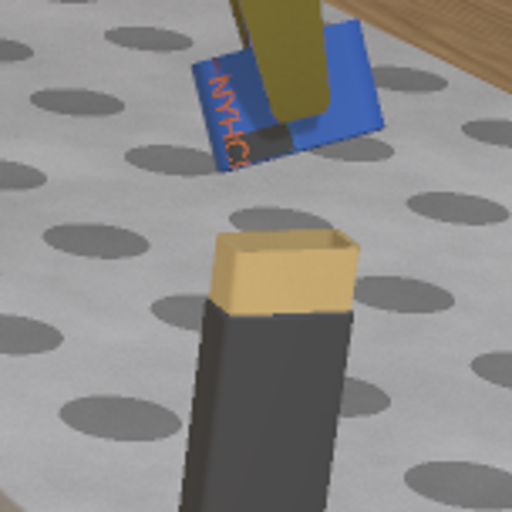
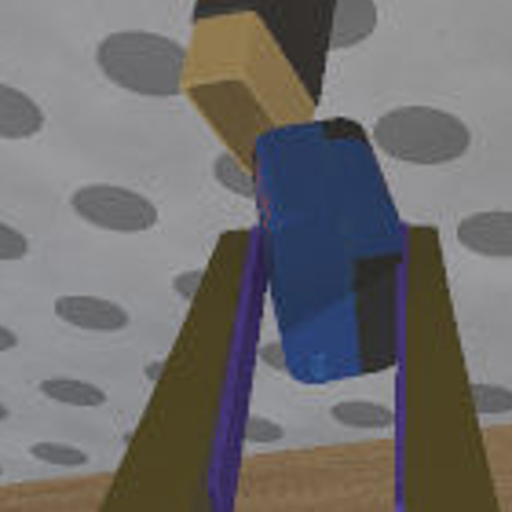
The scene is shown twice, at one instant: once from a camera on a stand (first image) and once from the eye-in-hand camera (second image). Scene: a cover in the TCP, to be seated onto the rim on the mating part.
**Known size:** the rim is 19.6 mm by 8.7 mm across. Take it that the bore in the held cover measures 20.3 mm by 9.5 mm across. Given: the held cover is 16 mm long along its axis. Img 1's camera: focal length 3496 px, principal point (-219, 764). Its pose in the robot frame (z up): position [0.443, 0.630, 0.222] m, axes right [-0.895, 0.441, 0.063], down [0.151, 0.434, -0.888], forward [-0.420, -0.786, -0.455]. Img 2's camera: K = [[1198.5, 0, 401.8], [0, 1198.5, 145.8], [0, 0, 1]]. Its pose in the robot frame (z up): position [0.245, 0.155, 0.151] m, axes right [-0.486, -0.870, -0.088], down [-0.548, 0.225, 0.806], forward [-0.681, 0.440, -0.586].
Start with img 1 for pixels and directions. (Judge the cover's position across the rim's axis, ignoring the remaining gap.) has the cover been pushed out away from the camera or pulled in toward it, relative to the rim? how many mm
pushed out away from the camera, 10.0 mm
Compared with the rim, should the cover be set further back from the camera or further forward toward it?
Further forward
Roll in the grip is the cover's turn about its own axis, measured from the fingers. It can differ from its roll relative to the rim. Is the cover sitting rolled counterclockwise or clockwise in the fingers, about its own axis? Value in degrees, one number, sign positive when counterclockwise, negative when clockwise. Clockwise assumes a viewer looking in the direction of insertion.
0
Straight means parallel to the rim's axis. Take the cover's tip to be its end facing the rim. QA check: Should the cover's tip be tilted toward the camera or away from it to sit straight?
The tip should be tilted 17° away from the camera.
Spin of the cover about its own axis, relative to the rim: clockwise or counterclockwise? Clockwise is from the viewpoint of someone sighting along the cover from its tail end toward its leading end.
Clockwise
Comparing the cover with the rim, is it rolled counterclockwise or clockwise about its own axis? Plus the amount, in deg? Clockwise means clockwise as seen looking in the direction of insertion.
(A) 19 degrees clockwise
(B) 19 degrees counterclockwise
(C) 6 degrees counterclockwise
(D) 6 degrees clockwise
A
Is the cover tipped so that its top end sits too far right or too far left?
left
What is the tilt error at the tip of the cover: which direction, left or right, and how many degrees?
Right, 22°
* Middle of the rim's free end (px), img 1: (288, 240)
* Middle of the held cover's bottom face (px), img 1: (300, 151)
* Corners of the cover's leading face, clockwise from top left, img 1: (216, 175), (221, 173), (388, 127), (378, 131)
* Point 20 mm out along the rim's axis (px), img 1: (306, 104)
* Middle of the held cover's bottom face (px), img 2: (315, 208)
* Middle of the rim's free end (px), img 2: (244, 126)
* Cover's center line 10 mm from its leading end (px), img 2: (331, 261)
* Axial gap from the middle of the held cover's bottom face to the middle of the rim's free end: 10.2 mm
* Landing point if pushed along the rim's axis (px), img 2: (326, 138)
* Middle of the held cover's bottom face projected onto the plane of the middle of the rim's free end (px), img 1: (291, 219)
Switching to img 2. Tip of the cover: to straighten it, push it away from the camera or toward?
Toward
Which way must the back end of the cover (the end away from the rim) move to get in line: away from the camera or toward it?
Away from the camera
